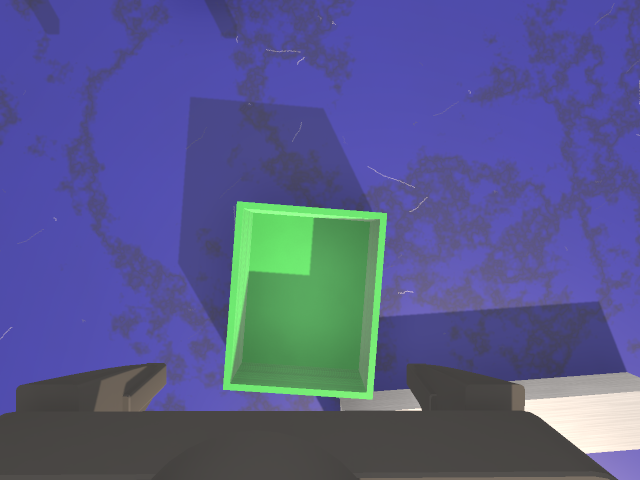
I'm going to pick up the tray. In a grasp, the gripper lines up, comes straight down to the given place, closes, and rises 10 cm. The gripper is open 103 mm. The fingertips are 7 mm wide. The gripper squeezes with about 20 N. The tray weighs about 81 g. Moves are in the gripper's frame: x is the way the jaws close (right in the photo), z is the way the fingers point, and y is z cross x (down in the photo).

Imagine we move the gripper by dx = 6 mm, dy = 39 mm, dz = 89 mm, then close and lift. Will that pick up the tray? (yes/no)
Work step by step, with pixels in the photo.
Open fingertips: [229, 379] and [379, 379]
Their height above the table: 13 mm
Way in: clear.
The fingers overlap it by 27 mm from their tips.
Width at the pads: 91 mm
Once gripped, the pads press on it about 10° from head-on.
Weight: about 81 g
Center of mass: [305, 294], 59 mm horizontally from the middle of where it's gripped
The pads can hold that.
Answer: yes
